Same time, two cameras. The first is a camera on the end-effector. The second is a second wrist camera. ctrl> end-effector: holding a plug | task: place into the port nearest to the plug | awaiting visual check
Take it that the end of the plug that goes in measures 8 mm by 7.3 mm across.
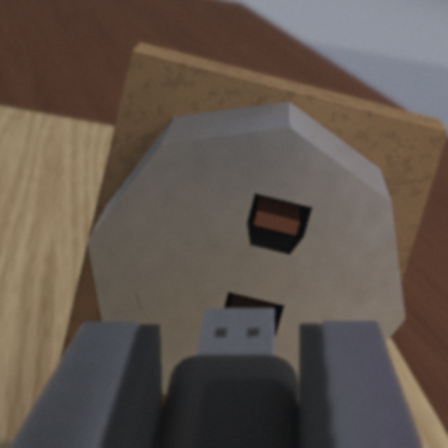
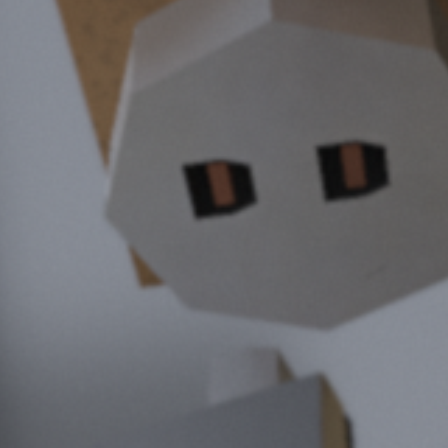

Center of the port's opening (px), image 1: [276, 225]
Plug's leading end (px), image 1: [239, 336]
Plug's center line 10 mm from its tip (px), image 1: [235, 385]
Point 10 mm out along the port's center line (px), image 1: [276, 253]
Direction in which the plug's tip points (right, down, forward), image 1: [0.00, -0.18, 0.98]
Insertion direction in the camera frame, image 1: [0.00, -0.18, 0.98]
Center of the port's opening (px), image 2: [221, 188]
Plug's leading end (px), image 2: [256, 371]
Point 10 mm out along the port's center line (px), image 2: [220, 243]
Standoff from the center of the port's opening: 2.8 cm
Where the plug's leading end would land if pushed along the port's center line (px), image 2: [252, 205]
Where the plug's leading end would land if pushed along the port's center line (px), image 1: [248, 240]
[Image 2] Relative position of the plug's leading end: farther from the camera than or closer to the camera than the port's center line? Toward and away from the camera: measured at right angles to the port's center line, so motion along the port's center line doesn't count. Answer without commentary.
Farther
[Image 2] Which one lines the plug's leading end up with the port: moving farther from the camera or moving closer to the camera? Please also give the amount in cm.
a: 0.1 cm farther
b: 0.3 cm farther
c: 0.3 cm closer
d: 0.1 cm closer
c
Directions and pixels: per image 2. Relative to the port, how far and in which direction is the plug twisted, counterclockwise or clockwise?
It's twisted 15° counterclockwise.
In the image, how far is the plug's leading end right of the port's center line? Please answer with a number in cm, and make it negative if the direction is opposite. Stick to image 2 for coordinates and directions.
+0.4
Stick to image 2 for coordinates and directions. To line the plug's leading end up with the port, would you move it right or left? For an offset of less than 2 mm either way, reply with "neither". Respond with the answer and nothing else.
Left
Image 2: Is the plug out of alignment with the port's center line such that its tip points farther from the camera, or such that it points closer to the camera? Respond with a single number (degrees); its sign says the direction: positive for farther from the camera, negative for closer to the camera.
0
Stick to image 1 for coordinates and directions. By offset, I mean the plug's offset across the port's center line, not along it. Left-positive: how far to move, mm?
-4 mm
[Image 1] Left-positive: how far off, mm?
4 mm
